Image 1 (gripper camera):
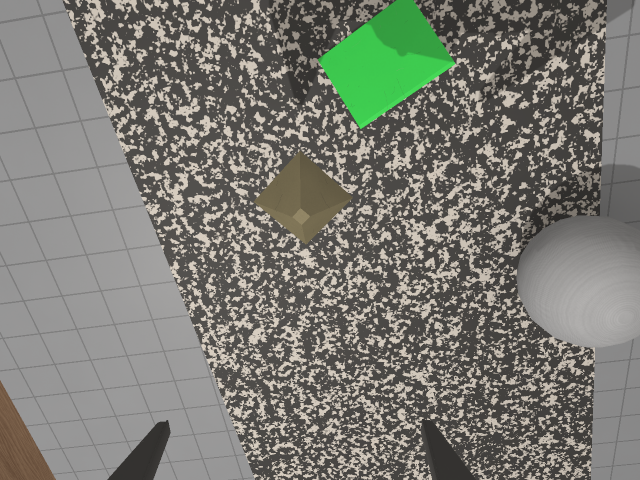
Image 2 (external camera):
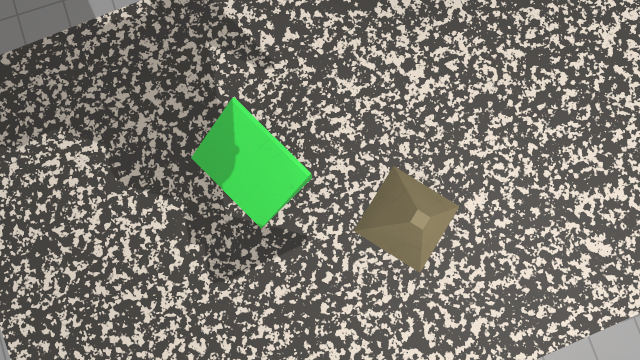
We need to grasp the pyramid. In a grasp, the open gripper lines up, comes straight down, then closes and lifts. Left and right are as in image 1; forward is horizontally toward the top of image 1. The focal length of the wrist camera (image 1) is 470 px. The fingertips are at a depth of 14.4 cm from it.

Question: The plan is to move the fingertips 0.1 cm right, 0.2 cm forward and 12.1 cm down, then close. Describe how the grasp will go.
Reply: The fingers miss it, and close on air.

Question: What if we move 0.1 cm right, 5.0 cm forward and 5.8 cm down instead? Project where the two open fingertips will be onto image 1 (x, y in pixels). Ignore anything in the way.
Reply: [201, 205] and [407, 203]

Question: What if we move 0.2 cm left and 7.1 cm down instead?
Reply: [212, 301] and [386, 300]

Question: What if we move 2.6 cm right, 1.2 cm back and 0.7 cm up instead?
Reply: [255, 473] and [508, 472]

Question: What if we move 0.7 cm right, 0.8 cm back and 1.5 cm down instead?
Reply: [206, 409] and [431, 408]

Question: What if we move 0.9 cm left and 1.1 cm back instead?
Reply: [146, 450] and [389, 449]

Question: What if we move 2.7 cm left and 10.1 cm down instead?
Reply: [174, 268] and [328, 267]

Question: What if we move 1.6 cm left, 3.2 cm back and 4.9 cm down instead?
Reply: [177, 391] and [356, 390]
